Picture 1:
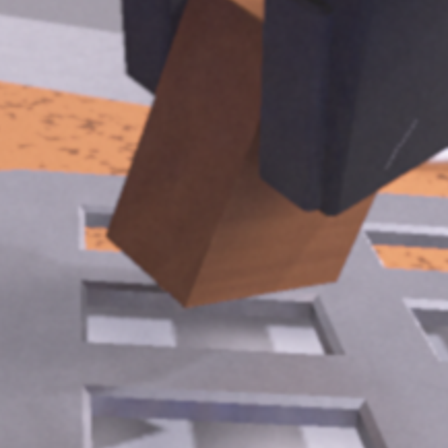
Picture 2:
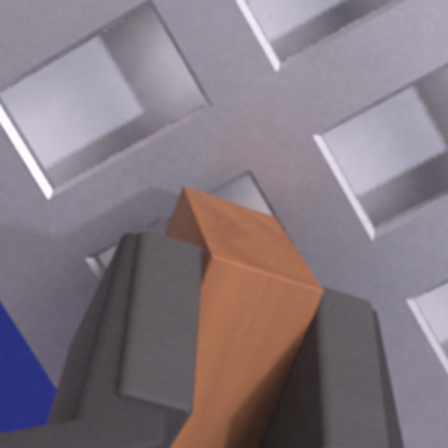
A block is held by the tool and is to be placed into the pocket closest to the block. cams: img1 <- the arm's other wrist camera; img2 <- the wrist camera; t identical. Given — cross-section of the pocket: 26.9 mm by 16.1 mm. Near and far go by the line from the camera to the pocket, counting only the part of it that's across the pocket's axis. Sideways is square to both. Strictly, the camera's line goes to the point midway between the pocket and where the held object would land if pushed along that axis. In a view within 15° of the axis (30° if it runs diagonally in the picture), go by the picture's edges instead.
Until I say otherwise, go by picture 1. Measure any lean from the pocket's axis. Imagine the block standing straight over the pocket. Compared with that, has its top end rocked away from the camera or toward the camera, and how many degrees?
Toward the camera, 6 degrees.
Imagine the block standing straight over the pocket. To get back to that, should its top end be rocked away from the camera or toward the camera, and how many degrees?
Away from the camera, 6 degrees.
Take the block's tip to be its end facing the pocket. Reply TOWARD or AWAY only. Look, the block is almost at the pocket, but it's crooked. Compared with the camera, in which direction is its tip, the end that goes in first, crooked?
AWAY
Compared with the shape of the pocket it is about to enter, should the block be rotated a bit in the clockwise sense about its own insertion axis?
Yes
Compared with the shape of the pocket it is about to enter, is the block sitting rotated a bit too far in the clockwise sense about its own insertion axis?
No
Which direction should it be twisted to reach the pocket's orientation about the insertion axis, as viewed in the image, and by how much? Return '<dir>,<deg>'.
clockwise,39
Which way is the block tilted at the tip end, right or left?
Left
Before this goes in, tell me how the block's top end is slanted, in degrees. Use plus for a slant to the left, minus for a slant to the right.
-14°
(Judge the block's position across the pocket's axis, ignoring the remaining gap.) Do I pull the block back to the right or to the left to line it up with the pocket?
left
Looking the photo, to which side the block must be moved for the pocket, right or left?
Left
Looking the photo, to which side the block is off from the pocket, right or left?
Right
